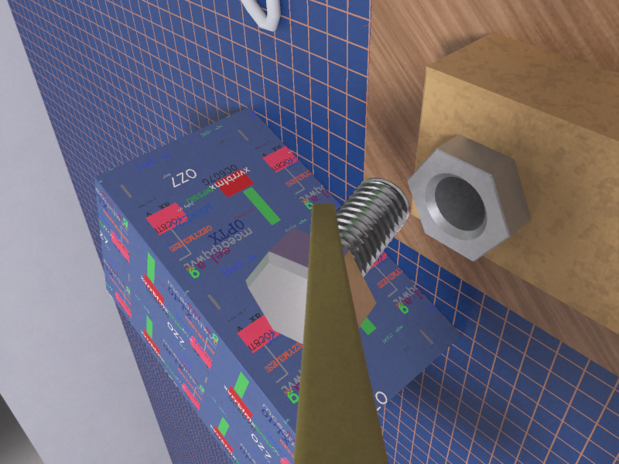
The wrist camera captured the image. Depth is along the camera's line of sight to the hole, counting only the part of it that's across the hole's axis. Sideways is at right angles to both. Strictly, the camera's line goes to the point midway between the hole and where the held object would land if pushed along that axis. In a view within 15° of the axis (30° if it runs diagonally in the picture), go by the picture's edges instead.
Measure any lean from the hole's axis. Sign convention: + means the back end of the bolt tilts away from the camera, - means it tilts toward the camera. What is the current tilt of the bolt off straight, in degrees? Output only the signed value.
-10.2

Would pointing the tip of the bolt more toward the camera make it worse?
No

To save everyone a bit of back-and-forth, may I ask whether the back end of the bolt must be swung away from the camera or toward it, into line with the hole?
Away

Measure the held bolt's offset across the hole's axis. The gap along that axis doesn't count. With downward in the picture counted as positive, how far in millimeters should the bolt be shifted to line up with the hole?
+12 mm

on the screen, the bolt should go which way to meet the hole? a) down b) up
a

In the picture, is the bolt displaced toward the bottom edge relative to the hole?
No

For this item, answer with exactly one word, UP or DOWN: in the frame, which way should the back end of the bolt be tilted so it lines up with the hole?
UP

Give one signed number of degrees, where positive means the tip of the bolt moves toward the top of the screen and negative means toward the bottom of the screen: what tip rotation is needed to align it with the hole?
-12.4

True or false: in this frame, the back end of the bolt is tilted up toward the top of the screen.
False
